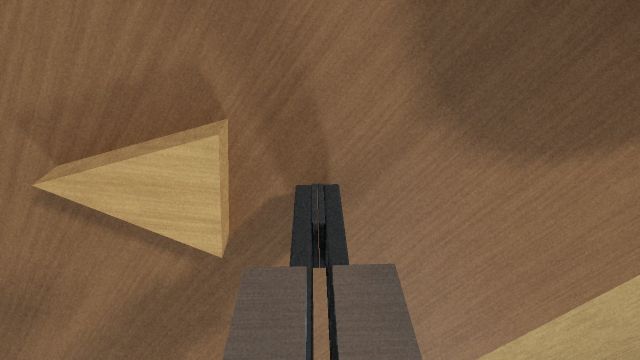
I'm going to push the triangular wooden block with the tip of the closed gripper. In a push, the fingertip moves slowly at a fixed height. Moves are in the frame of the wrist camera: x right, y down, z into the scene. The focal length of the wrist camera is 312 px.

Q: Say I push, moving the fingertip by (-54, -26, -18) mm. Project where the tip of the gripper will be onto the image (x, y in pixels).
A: (158, 135)

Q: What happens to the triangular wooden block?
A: It slides, and turns counterclockwise by about 40° (seen from above).

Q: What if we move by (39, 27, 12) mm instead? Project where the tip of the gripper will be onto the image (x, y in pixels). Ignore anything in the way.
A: (407, 264)

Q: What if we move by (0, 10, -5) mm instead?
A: (317, 233)

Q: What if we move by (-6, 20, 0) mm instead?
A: (303, 254)
